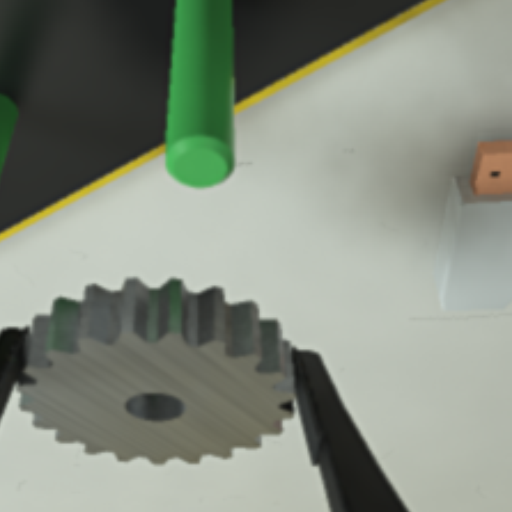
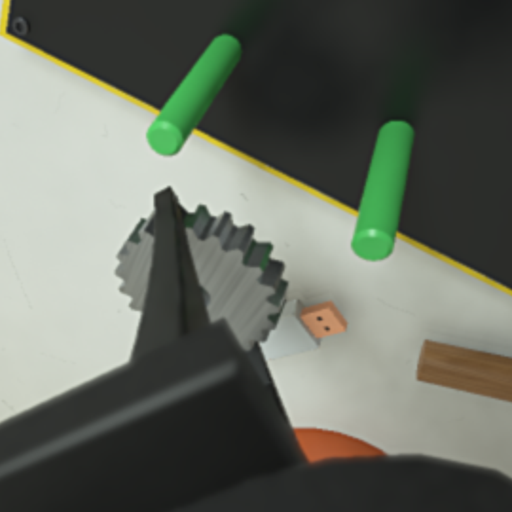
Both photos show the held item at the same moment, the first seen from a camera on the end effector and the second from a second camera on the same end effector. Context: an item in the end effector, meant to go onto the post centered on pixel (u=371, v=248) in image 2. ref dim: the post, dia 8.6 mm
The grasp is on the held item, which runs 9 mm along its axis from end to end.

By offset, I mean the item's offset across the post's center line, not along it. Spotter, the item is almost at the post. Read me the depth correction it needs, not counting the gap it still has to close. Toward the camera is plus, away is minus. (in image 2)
+21.1 mm
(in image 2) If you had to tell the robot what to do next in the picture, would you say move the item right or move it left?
I'd say move it right.
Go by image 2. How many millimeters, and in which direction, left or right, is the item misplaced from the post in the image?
33.0 mm, left
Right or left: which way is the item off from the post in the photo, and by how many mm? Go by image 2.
Left, 33.0 mm
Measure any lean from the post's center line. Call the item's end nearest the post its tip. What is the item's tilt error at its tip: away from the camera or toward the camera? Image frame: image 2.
The tip is off by 2° toward the camera.
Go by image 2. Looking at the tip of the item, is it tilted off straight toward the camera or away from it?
Toward
